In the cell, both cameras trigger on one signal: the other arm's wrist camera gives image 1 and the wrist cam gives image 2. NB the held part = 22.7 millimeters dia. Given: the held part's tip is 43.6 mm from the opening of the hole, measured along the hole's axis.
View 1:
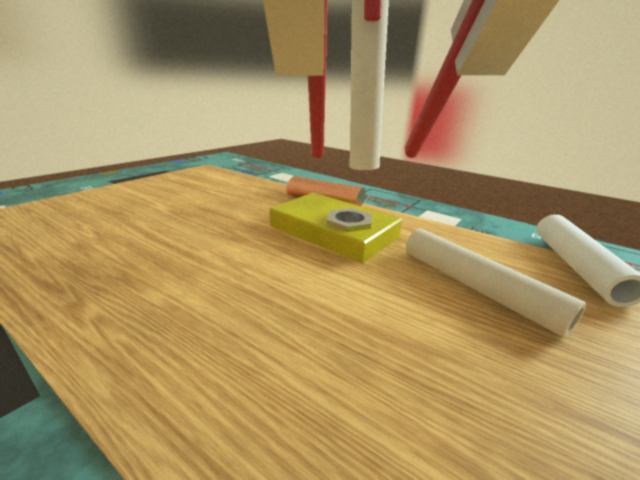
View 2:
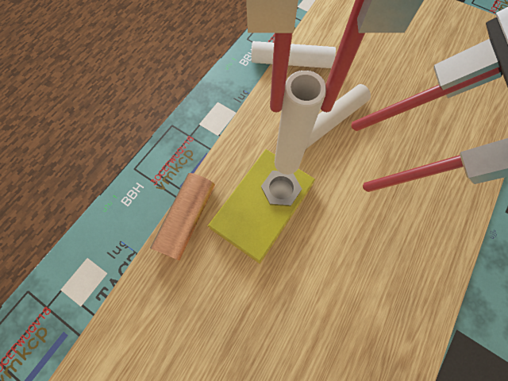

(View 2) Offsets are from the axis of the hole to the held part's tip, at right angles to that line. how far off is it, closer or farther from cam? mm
farther, 8.2 mm
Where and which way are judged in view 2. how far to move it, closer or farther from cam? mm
closer, 8.2 mm
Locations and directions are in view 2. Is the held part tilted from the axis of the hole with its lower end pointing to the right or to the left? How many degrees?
Left, 1°
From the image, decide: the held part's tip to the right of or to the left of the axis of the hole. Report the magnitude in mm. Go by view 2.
Right, 0.7 mm
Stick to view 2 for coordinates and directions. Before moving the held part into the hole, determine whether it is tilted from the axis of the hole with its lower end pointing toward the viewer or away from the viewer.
Away
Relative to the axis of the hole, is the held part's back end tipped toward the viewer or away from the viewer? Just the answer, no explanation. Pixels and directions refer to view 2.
Toward
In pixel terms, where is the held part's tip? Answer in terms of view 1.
[364, 166]
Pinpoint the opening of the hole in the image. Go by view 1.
[349, 216]
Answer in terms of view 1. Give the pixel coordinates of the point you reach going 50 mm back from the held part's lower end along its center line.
[366, 95]
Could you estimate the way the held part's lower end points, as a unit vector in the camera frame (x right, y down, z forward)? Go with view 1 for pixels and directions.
[0.03, 0.89, 0.45]
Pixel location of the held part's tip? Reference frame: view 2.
[287, 162]
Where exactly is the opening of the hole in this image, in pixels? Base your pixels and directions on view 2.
[281, 187]
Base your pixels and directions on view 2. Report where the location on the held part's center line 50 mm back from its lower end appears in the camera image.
[293, 137]
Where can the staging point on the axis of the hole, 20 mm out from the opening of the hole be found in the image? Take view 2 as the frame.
[282, 180]
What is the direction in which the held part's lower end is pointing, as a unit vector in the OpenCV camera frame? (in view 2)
[0.00, 0.27, 0.96]
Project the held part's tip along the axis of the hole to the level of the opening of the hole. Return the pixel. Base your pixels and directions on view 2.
[283, 180]
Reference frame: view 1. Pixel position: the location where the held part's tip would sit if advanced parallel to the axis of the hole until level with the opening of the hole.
[359, 218]
